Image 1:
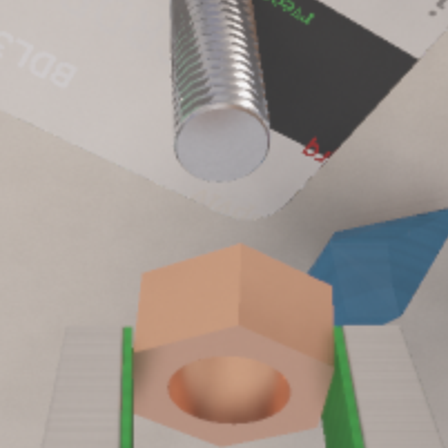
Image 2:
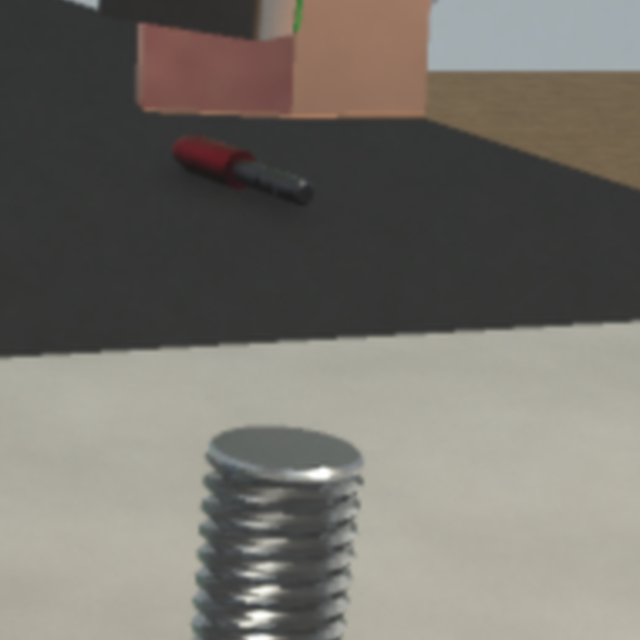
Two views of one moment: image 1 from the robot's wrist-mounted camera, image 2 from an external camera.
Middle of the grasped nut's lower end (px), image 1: (232, 311)
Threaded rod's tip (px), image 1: (222, 146)
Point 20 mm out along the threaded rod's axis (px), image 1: (228, 230)
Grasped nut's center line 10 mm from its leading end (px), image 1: (229, 369)
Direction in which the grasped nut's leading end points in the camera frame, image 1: [0.10, -0.81, 0.58]
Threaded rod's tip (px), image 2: (286, 447)
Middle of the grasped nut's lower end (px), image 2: (275, 110)
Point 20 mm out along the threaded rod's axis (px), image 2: (306, 246)
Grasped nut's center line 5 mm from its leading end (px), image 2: (277, 55)
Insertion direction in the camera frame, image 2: [-0.07, 0.92, 0.38]
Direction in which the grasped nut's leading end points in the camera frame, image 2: [-0.02, 0.96, 0.27]
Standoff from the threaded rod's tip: 32.2 mm
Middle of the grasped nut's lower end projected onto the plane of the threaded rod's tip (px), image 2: (244, 439)
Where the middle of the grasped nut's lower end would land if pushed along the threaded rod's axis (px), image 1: (221, 168)

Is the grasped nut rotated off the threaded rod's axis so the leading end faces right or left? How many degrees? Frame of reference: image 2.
3.4° right

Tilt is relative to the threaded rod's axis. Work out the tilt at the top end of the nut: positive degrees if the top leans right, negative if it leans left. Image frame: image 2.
-3.4°

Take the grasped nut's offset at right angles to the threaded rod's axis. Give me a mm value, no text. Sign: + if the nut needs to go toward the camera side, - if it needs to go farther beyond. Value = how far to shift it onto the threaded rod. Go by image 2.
1.7

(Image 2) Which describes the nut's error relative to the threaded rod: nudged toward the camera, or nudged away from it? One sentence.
It's nudged away from the camera.

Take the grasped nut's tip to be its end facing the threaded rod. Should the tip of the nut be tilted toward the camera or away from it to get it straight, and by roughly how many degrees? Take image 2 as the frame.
Away from the camera, 6.5°

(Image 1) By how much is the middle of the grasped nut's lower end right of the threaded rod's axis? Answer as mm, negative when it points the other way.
-0.4
